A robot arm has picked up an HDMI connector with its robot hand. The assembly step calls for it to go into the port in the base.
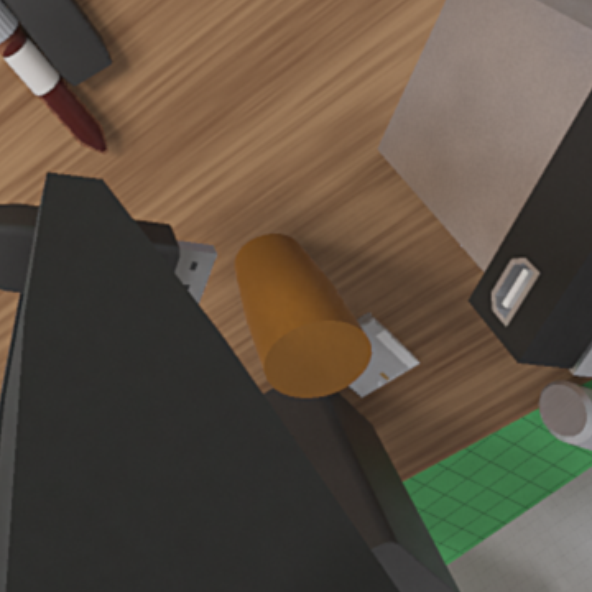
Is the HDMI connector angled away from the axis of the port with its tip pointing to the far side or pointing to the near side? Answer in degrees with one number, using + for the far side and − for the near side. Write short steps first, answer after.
Tip at (205, 272)
30 mm back along its center line: (72, 254)
If it were straight, that would be at (71, 256)
The difference has a component of 0.3 px to the near side
At about 1.01 px/mm, that's 0.3 / 1.01 = 0.3 mm
Its back end leans asin(0.3 / 30) = 1° that way, so its tip points to the far side
Answer: 1

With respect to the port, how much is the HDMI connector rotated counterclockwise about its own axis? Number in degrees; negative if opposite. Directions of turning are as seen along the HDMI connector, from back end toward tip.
3

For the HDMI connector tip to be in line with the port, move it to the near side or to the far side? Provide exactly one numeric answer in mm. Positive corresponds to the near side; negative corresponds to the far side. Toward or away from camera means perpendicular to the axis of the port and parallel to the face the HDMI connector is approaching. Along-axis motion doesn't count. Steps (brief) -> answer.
Tip at (205, 272), port at (512, 288)
Gap along the axis ≈ 78.2 mm
Pushed straight in, it lands at (529, 310)
Its miss has a component of 15.5 px to the near side
Scale that way ≈ 3.58 px/mm
Offset = 15.5 / 3.58 = 4.3 mm
Answer: -4.3

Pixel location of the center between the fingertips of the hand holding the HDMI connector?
(58, 238)

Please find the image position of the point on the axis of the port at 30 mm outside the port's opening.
(395, 274)

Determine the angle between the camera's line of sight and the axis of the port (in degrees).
48 deg

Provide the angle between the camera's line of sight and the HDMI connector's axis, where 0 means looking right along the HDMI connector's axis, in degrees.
67 deg
